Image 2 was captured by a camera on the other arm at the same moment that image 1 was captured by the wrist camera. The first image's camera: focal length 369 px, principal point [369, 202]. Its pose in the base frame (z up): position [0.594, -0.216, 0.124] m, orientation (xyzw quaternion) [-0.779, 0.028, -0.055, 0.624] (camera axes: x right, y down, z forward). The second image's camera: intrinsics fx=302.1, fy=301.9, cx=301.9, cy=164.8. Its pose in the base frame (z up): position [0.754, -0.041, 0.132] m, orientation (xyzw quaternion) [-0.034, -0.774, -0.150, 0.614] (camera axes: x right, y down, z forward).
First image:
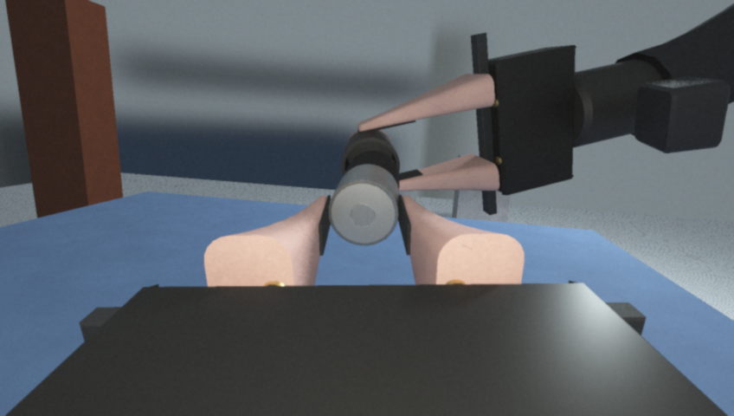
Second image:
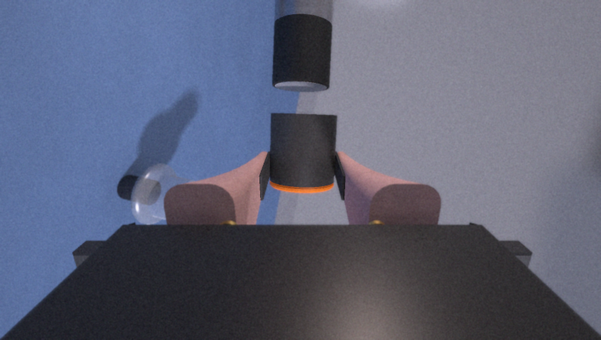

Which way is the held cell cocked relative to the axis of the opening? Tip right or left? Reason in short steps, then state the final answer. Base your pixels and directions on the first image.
Tip at [373, 176]
50 mm back along its center line: [362, 214]
If it were straight, that would be at [376, 213]
The difference has a component of 13.2 px left
At about 2.73 px/mm, that's 13.2 / 2.73 = 4.8 mm
Its back end leans asin(4.8 / 50) = 6° that way, so its tip points right
Final answer: Right

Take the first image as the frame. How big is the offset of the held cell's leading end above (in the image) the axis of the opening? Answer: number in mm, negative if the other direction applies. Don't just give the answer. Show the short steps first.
Tip at [373, 176], opening at [370, 167]
Gap along the axis ≈ 11.9 mm
Pushed straight in, it lands at [372, 170]
Its miss has a component of 3.3 px down in the image
Scale that way ≈ 1.86 px/mm
Offset = 3.3 / 1.86 = 1.8 mm
Final answer: -1.8

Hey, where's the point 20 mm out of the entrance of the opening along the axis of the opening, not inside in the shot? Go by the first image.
[371, 177]

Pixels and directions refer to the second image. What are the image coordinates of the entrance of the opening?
[304, 114]

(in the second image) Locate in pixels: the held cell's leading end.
[300, 87]

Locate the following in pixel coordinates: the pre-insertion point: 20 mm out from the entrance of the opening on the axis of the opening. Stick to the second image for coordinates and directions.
[305, 69]

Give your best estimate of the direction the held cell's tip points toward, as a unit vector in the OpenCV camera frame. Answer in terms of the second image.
[-0.04, 1.00, 0.06]

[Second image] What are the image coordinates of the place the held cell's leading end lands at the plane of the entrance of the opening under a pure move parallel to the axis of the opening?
[299, 113]

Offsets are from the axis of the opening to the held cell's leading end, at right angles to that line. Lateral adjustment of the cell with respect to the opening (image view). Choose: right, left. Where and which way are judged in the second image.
Right

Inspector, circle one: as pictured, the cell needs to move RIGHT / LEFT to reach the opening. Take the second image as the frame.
Right
